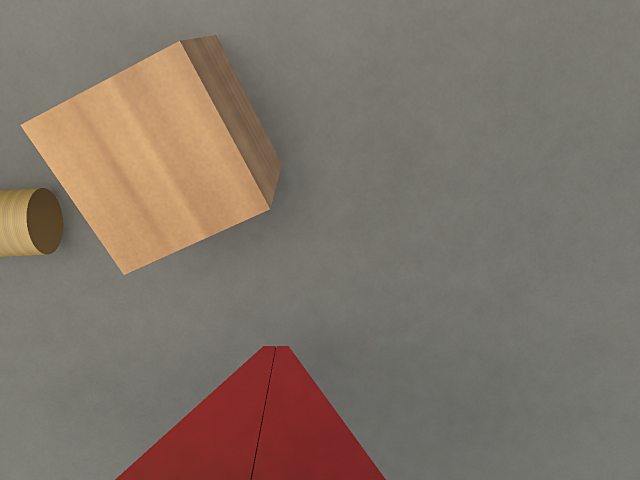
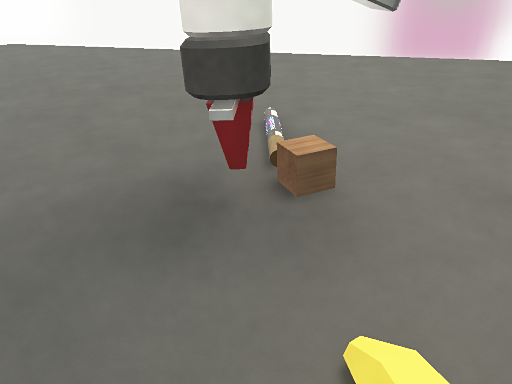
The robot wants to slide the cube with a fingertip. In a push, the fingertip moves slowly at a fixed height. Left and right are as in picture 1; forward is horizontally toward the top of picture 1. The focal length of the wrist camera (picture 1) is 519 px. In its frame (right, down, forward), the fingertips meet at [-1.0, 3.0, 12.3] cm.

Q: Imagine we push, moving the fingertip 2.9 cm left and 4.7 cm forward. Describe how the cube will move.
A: It slides, and turns clockwise by about 35° (seen from above).

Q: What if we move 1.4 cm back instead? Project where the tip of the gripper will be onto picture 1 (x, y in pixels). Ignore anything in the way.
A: [278, 413]

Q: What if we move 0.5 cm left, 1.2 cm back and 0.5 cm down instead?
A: [260, 393]

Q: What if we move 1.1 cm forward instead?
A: [275, 326]
